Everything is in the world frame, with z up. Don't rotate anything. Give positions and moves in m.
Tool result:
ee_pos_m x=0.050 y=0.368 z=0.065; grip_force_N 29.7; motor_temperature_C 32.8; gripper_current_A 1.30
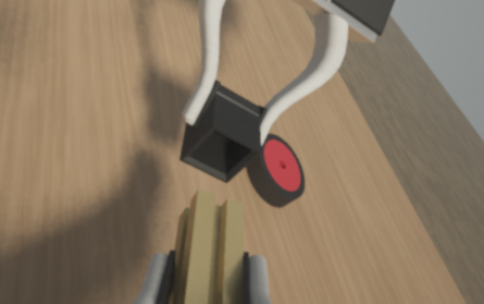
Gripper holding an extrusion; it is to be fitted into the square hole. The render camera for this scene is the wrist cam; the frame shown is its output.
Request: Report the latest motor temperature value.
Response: 32.8 C
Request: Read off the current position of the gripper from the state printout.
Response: x=0.050 y=0.368 z=0.065
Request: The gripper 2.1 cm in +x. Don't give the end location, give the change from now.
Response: x=0.021 y=0.000 z=0.000
